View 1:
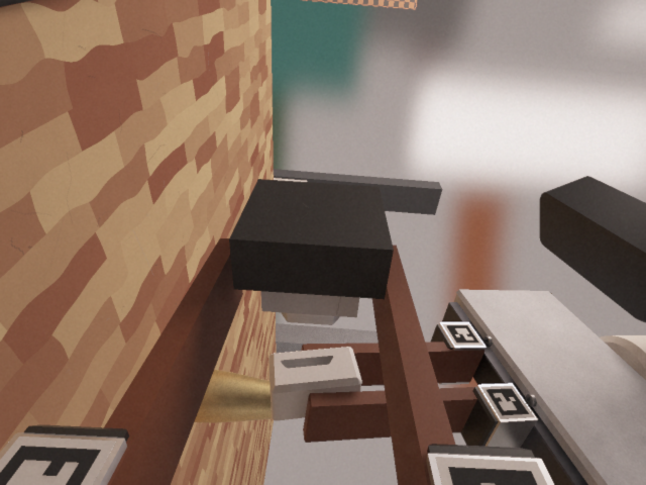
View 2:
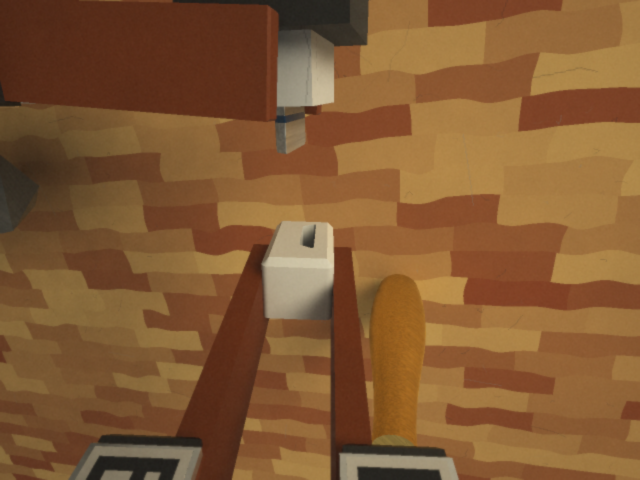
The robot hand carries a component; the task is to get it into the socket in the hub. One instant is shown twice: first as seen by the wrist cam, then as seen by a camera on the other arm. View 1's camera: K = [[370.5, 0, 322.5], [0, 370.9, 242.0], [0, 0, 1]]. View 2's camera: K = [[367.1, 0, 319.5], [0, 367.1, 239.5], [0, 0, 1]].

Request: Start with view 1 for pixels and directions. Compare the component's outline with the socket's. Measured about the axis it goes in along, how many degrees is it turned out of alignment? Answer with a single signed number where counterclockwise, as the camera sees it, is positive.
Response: -10 degrees
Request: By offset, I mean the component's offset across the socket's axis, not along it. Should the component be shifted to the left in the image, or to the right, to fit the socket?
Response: It should be shifted to the left.
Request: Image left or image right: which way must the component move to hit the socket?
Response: Image left
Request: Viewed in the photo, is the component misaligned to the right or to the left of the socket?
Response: Right
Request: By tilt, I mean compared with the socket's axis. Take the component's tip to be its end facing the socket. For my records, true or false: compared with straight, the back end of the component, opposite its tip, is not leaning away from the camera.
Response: True
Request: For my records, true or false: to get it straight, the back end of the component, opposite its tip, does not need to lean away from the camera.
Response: False
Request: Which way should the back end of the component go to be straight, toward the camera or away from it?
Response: Away from the camera, by 2°.
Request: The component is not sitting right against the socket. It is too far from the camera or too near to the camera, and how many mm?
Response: Too near to the camera, by 5.4 mm.
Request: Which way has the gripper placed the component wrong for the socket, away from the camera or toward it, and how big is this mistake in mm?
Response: Toward the camera, 5.4 mm.
